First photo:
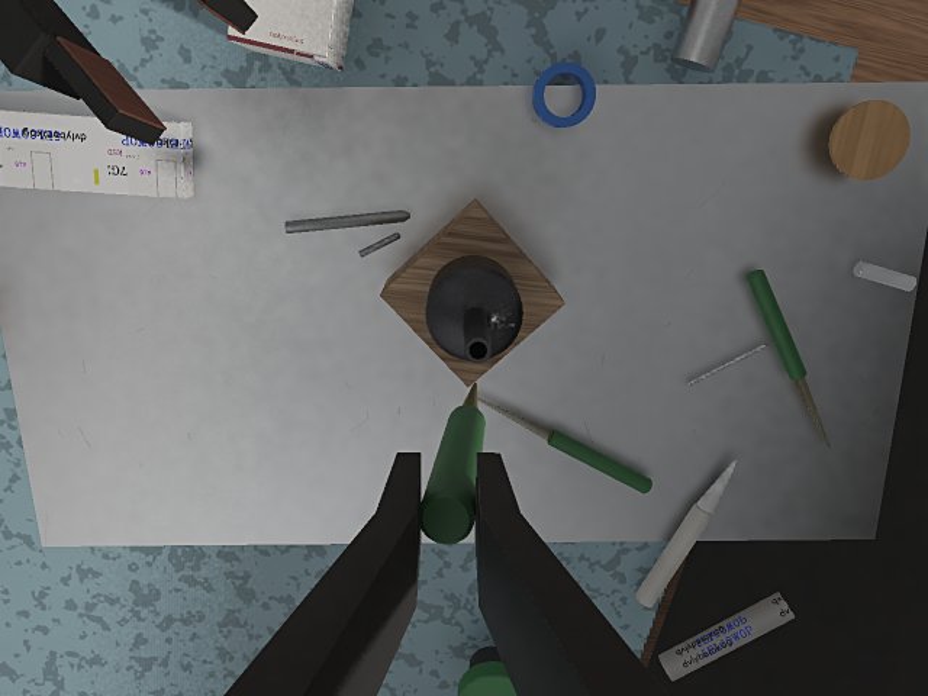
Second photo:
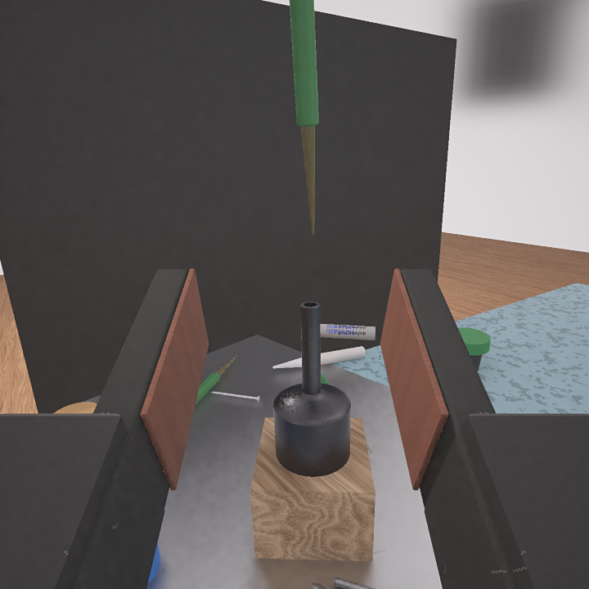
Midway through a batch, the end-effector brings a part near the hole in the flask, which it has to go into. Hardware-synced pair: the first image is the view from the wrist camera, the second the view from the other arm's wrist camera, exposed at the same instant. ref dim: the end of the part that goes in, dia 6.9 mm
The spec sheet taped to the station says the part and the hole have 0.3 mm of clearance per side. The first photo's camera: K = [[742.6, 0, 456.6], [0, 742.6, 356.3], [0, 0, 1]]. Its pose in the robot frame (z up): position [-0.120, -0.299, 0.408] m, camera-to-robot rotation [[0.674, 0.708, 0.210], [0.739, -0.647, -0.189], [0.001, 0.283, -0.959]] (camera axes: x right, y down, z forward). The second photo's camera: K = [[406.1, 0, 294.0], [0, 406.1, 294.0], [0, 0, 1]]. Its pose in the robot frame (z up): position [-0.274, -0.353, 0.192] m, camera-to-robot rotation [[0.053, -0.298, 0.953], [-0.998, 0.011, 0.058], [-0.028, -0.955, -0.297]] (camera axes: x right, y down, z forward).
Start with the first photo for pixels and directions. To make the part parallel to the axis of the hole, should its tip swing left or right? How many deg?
3° left
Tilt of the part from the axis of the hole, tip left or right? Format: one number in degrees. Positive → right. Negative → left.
+3
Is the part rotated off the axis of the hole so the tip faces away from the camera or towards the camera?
away
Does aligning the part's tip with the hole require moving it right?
yes
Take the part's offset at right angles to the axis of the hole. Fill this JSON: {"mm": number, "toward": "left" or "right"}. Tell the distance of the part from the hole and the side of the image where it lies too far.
{"mm": 2.3, "toward": "left"}
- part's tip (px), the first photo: [475, 384]
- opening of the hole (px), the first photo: [478, 350]
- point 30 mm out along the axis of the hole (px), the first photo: [480, 372]
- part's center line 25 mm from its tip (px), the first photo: [471, 399]
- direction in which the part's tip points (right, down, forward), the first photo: [0.07, -0.16, 0.98]
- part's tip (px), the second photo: [313, 234]
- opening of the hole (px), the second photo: [310, 304]
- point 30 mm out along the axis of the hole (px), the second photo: [309, 253]
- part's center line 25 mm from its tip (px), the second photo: [311, 187]
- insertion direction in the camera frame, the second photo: [0.03, 0.95, 0.30]
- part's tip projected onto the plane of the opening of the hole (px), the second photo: [314, 304]
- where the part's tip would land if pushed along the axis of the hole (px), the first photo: [472, 353]
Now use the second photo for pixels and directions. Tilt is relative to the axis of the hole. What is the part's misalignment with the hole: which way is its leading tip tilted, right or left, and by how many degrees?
Right, 2 degrees
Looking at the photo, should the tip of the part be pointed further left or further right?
It should be pointed further left.
